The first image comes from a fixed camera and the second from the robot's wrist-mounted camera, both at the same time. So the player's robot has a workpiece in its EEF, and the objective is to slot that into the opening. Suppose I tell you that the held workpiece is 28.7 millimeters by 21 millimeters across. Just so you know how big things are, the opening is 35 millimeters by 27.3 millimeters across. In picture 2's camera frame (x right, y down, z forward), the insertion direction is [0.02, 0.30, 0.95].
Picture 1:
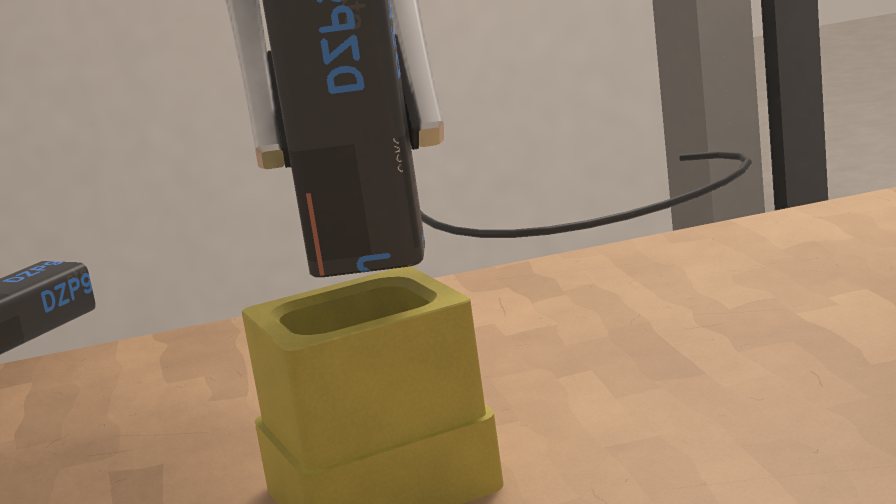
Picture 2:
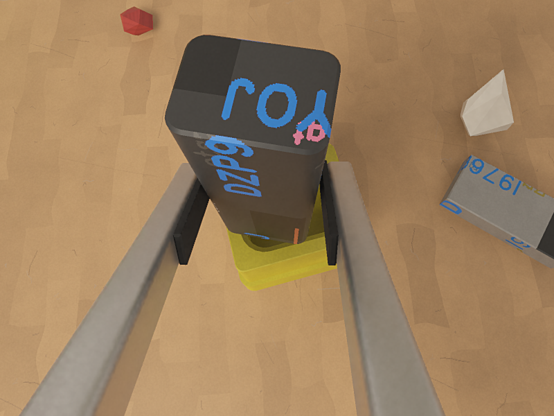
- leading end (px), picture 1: (368, 260)
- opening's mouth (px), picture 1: (353, 304)
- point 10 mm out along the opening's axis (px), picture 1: (346, 266)
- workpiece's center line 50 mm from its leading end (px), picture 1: (337, 65)
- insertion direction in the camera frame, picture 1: [0.13, 0.95, 0.28]
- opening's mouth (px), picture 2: (287, 204)
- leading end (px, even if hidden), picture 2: (270, 210)
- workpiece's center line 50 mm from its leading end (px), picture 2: (261, 145)
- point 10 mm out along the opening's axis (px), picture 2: (287, 195)
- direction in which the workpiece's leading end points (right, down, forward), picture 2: [0.02, 0.30, 0.95]
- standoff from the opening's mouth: 9 mm
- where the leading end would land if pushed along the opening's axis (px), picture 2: (271, 217)
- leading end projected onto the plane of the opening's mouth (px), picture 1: (374, 294)
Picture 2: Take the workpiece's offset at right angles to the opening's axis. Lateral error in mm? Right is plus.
-6 mm
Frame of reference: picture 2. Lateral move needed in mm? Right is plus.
6 mm
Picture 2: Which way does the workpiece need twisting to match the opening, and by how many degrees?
Counterclockwise, 26°
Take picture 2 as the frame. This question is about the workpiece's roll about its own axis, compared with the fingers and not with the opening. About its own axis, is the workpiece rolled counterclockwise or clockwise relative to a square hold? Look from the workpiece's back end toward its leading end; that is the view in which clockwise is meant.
clockwise
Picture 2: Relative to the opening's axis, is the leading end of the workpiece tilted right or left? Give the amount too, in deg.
0°
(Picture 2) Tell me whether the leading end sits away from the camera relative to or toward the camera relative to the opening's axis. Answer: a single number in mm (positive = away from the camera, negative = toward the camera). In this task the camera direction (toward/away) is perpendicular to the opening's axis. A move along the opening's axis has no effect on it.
-5
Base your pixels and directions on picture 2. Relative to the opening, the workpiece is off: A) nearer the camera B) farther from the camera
A
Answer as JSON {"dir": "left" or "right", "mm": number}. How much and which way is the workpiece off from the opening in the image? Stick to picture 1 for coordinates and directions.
{"dir": "right", "mm": 6}
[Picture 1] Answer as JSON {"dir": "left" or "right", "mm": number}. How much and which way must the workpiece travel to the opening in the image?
{"dir": "left", "mm": 6}
